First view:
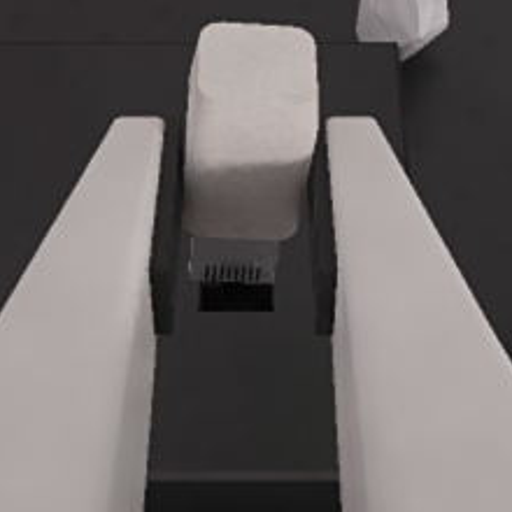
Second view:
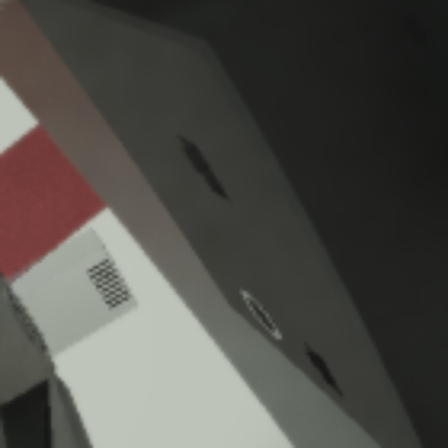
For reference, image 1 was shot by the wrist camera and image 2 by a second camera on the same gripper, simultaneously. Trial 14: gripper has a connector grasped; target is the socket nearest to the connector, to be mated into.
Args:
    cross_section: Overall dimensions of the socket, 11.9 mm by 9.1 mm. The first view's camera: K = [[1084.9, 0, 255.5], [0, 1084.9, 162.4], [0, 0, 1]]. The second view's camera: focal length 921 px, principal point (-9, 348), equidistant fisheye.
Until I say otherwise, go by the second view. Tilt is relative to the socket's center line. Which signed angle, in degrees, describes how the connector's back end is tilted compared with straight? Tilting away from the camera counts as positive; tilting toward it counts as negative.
+3°
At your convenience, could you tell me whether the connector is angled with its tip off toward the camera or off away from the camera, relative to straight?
Toward
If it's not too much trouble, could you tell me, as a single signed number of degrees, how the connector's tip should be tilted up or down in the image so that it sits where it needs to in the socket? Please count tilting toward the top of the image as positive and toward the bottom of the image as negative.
+8°
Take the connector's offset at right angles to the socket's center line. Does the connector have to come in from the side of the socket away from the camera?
No
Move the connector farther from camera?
Yes
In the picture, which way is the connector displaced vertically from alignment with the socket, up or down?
Down
